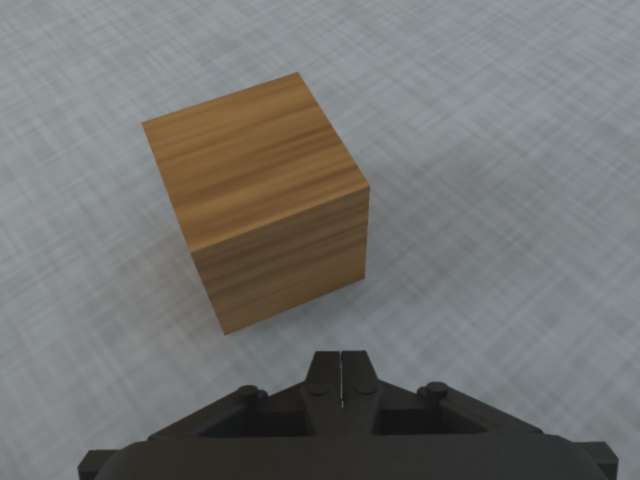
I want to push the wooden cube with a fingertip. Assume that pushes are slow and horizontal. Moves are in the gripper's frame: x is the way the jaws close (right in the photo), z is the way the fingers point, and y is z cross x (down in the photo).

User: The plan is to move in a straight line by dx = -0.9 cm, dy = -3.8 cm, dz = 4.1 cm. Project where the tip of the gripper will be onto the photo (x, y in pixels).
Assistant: [309, 203]

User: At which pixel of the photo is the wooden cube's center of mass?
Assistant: [260, 206]

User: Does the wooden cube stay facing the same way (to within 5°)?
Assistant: No
